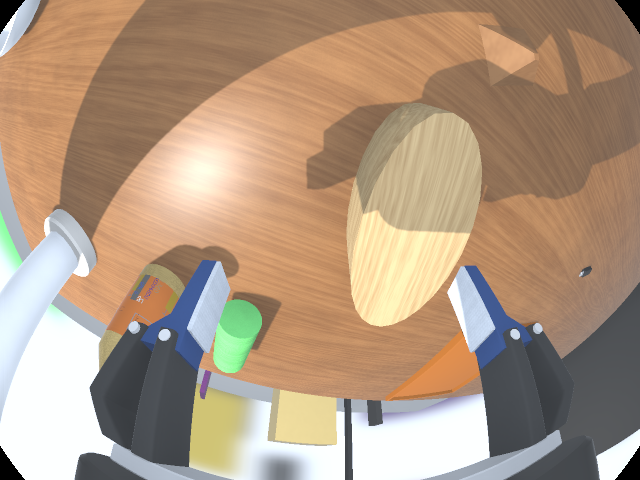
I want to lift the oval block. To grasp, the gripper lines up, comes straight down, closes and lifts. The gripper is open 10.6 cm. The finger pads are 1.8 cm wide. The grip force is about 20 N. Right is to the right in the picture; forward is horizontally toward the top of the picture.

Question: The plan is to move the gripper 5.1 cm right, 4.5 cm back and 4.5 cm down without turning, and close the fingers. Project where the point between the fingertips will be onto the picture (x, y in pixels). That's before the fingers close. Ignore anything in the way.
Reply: [407, 276]

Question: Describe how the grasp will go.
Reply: It's held firmly, and lifts cleanly.
